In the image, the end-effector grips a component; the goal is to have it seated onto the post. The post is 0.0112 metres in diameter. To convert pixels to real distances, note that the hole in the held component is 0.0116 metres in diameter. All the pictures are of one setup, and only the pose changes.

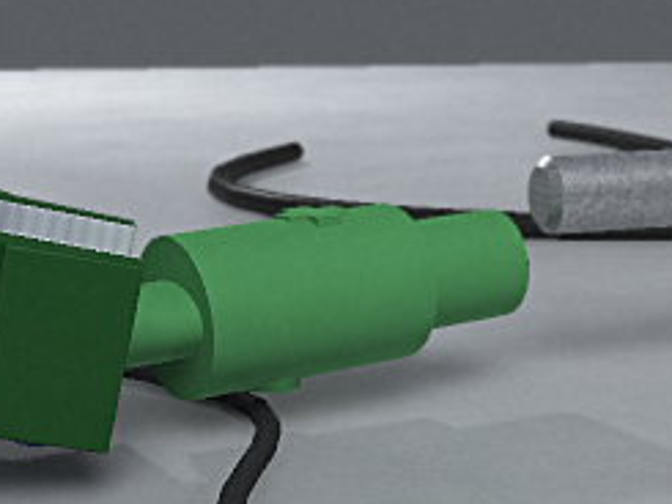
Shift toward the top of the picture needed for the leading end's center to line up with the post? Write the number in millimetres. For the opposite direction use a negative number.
9
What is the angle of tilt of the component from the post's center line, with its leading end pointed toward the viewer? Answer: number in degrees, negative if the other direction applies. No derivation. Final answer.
-14.5
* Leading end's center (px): (497, 262)
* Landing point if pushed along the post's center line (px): (538, 259)

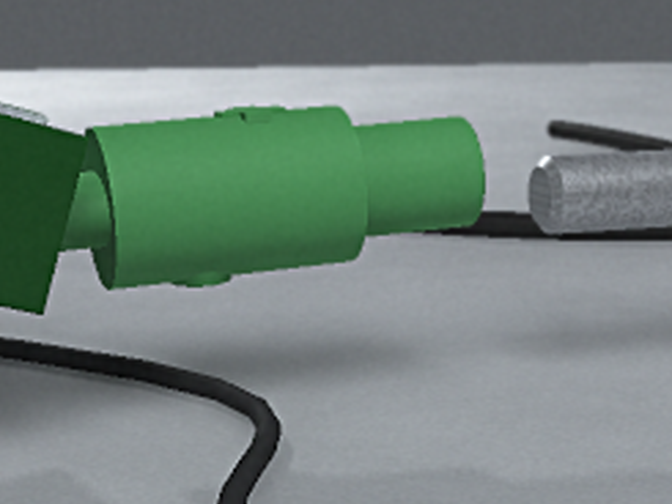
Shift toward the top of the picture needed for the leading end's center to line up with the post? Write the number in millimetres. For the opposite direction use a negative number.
-4
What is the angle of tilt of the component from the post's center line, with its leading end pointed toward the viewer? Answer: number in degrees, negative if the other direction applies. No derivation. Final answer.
-0.5
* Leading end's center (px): (465, 170)
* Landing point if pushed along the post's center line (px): (539, 166)

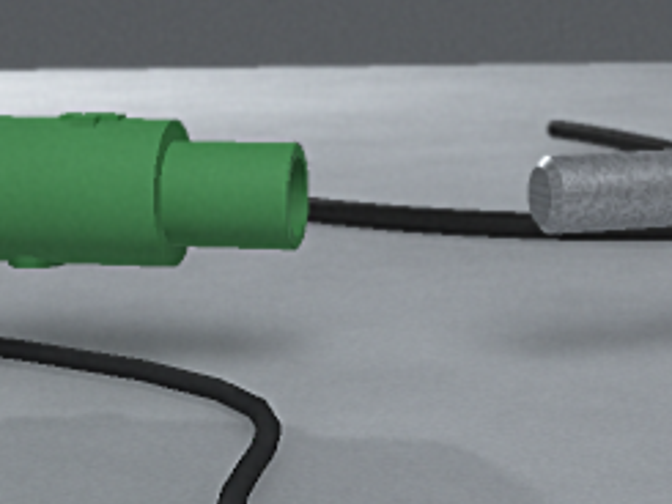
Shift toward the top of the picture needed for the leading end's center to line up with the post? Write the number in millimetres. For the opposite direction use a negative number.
-2
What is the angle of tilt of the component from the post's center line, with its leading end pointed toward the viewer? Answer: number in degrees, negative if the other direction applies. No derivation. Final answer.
28.5
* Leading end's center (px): (297, 196)
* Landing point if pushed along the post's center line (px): (504, 185)

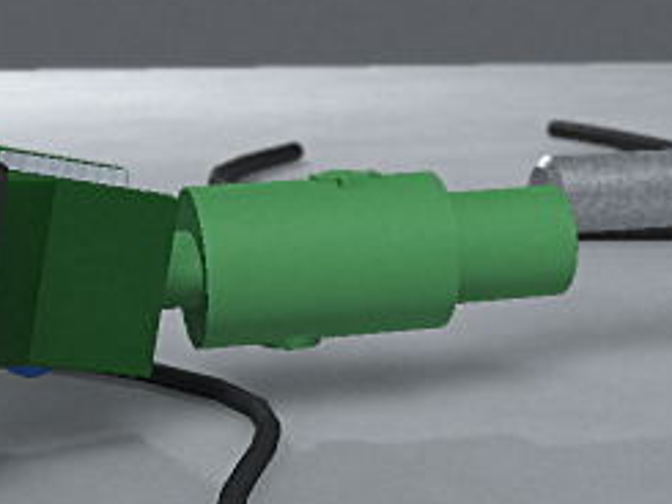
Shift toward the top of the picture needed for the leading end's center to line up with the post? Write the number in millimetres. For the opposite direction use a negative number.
6
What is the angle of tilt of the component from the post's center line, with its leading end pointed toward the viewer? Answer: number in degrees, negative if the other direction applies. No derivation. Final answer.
1.8
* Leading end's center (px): (557, 240)
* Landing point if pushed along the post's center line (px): (560, 239)

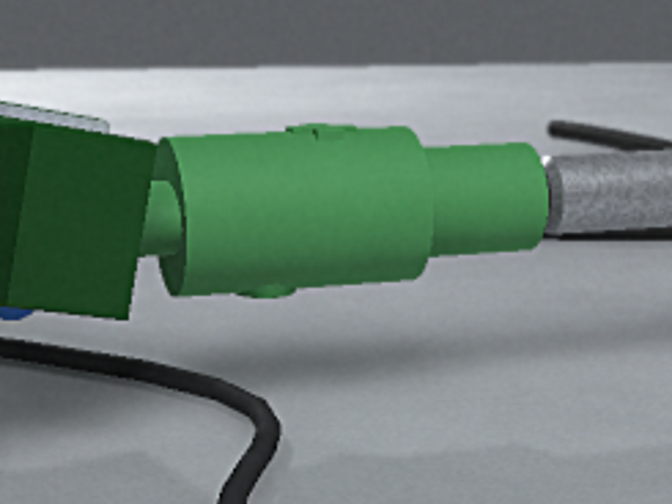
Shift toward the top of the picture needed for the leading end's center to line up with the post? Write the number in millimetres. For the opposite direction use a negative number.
0
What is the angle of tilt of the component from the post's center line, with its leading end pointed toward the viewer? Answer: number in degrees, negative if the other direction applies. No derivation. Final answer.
0.0
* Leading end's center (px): (527, 196)
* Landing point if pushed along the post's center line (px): (539, 195)

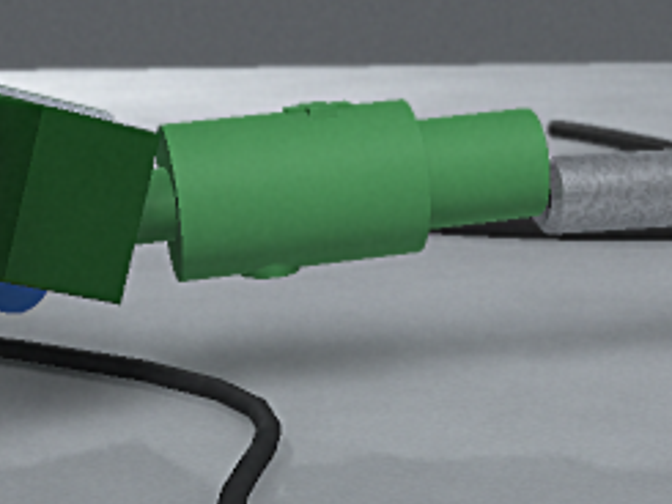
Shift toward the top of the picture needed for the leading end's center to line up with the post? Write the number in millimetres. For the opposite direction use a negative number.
-5
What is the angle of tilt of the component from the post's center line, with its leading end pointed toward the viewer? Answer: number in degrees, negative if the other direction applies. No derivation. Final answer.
5.6
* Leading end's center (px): (533, 161)
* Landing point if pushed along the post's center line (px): (540, 161)
